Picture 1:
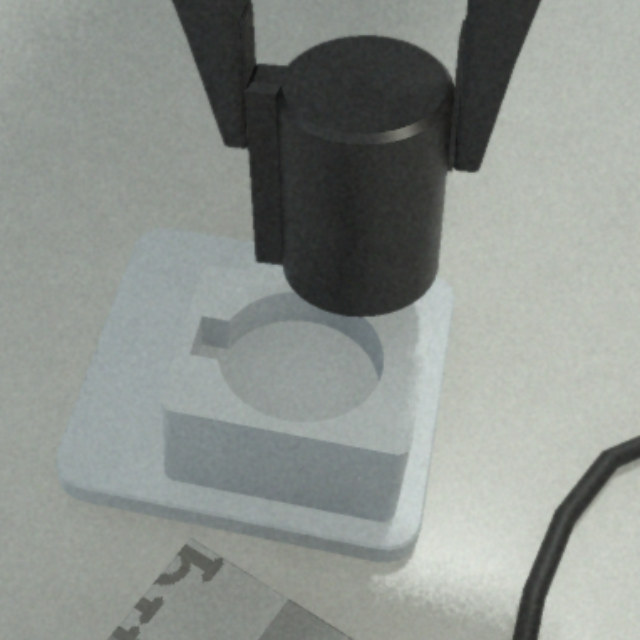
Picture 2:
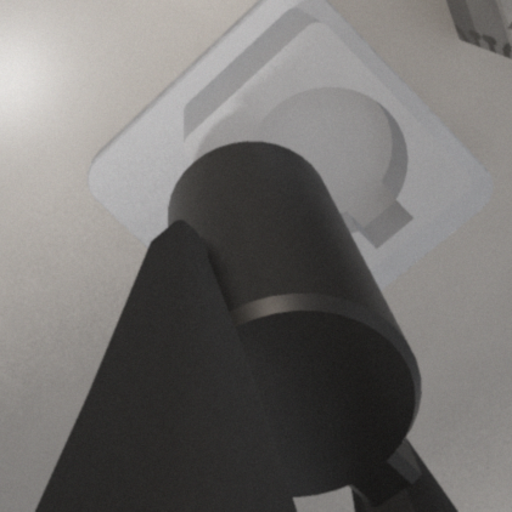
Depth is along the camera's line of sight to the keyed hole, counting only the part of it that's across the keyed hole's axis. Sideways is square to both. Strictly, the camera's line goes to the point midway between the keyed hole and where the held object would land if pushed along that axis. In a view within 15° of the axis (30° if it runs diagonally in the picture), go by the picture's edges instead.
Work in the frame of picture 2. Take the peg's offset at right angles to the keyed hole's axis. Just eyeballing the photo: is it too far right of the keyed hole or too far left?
It's too far left.

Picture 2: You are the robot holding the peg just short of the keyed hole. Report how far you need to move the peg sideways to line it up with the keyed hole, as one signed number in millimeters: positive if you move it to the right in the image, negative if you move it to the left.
+17.2 mm

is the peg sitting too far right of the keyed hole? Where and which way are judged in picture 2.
no

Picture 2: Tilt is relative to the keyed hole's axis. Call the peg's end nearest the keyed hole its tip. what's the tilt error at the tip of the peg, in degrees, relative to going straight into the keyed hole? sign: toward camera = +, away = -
+6°

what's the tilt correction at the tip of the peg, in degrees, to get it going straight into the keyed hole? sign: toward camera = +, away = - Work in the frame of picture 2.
-6°

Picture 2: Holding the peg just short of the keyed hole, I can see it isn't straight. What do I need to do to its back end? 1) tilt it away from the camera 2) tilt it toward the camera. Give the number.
2
